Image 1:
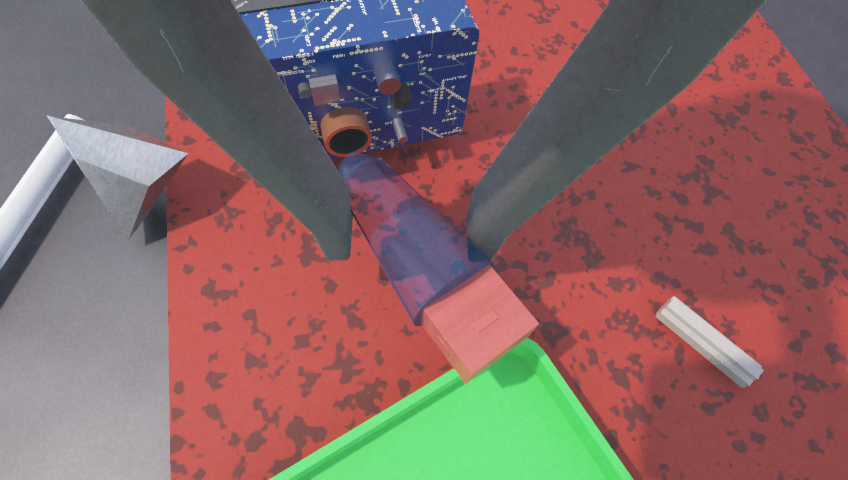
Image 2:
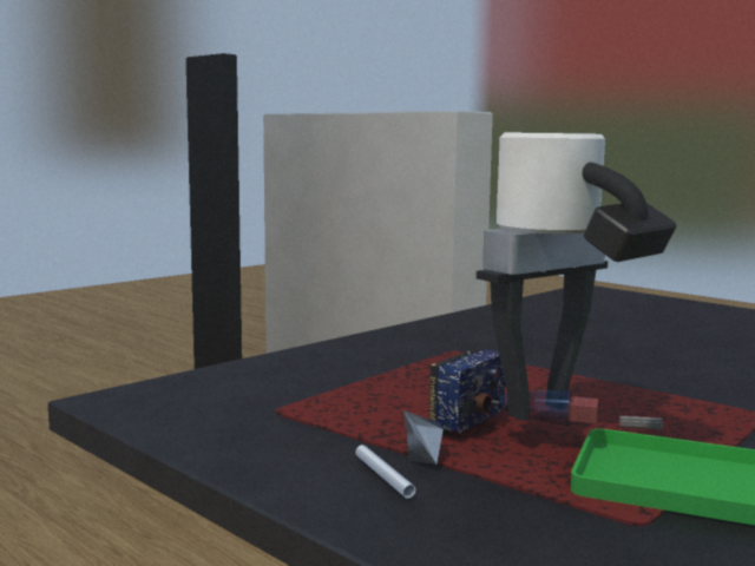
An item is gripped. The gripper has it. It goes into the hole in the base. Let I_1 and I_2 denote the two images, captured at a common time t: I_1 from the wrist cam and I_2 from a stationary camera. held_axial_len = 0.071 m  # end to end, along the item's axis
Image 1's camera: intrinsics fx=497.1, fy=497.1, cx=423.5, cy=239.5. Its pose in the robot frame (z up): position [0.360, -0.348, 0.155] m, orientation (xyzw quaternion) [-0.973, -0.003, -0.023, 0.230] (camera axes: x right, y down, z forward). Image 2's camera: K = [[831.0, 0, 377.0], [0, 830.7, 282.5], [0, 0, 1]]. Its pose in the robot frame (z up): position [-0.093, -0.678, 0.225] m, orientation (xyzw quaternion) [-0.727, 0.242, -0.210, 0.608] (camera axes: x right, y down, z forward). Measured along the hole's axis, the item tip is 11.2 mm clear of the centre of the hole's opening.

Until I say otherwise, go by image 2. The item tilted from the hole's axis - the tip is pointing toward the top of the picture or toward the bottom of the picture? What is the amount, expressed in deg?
Down, 7°

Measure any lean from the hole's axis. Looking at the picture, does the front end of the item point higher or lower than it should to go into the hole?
lower

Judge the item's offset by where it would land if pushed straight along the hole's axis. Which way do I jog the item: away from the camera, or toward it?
away

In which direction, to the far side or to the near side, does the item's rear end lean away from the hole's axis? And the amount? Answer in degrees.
Far side, 19°

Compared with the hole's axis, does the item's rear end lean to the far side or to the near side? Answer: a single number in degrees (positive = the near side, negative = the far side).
-19

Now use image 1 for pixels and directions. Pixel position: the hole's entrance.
(348, 141)

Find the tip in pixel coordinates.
(350, 162)

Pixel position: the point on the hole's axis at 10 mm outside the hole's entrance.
(355, 167)

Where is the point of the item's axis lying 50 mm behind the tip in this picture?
(451, 290)

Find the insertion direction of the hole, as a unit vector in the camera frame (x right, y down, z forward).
[-0.27, -0.87, 0.42]

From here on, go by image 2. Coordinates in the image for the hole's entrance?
(487, 404)

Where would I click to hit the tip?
(499, 401)

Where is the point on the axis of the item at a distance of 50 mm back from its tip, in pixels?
(567, 408)

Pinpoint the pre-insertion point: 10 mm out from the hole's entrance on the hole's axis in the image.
(498, 406)

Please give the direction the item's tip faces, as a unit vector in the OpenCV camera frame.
[-0.96, -0.05, 0.29]

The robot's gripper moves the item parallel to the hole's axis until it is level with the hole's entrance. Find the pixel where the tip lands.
(486, 398)

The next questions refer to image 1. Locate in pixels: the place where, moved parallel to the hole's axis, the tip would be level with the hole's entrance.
(342, 133)
